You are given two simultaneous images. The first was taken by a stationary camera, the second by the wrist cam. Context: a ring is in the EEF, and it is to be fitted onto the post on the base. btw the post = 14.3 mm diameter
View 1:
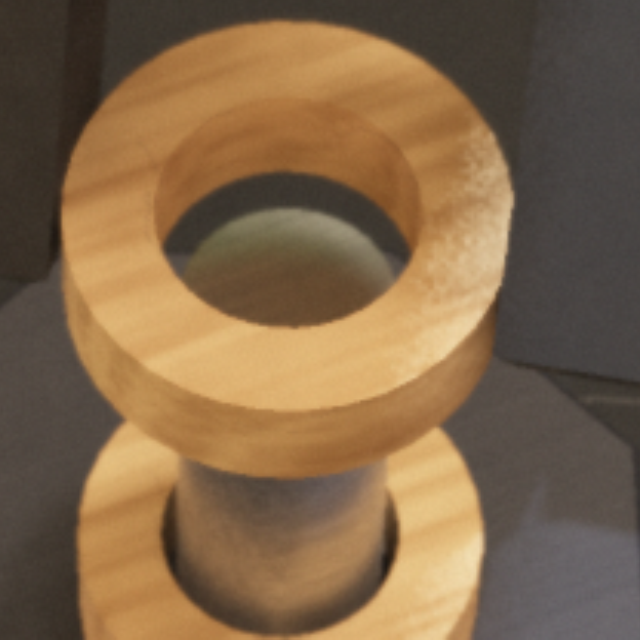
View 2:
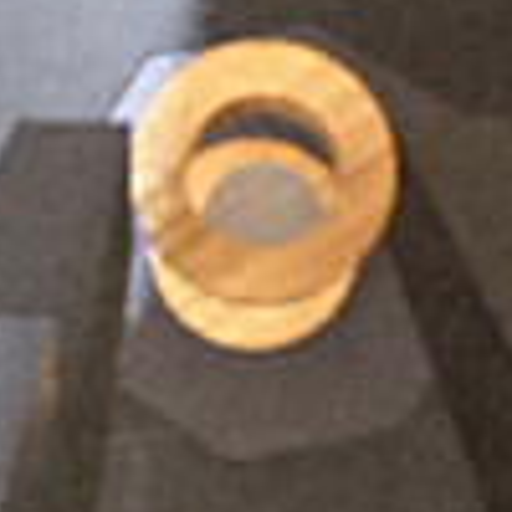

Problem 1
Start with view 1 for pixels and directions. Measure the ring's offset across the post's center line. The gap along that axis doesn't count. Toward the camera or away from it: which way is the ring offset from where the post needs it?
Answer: Toward
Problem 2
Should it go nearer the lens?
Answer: No
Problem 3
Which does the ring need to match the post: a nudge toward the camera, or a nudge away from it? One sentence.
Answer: It needs a nudge away from the camera.
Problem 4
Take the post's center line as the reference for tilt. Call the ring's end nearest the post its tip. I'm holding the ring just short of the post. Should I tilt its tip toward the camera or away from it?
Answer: Toward the camera.
